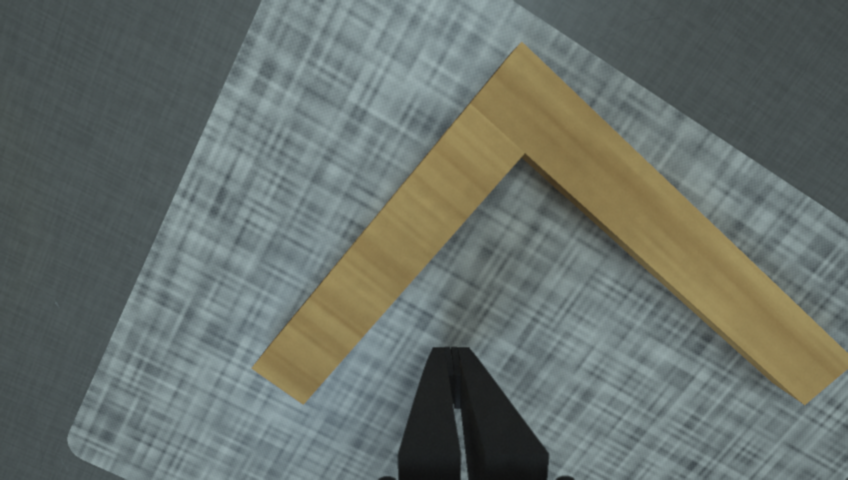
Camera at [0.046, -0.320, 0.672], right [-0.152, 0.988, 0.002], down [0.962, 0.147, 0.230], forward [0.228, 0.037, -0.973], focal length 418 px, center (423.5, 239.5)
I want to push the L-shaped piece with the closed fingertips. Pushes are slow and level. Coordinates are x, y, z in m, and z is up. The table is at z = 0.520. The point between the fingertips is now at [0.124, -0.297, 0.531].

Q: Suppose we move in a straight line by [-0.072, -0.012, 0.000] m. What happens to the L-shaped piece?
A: It slides, and turns clockwise by about 20° (seen from above).

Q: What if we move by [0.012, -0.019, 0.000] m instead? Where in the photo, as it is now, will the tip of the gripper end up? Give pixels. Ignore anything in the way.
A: [397, 383]

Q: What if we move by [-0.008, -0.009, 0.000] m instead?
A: [429, 338]

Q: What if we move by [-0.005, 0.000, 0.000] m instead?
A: [452, 350]
